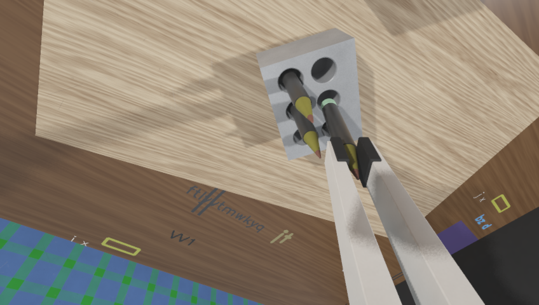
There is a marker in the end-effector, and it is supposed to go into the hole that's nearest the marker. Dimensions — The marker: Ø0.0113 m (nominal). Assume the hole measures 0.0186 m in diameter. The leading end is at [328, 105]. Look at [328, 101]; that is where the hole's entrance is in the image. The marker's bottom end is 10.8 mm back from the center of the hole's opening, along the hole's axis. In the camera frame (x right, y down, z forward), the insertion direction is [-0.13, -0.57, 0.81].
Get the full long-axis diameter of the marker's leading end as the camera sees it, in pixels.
13

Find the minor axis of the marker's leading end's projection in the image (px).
11

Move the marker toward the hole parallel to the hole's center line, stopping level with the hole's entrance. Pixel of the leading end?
[324, 99]

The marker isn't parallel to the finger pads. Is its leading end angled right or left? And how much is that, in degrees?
0.6° right

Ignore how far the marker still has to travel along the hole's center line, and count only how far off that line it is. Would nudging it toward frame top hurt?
Yes

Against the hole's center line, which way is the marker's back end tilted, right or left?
left

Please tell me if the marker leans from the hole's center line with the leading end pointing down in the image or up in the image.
down

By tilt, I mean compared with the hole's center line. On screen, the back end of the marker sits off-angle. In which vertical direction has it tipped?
Up
